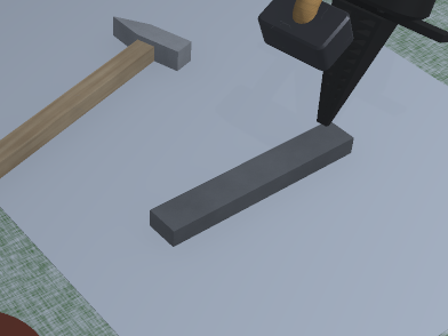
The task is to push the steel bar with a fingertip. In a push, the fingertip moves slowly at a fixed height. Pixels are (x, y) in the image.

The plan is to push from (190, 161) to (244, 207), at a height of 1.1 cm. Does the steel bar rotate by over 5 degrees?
Yes
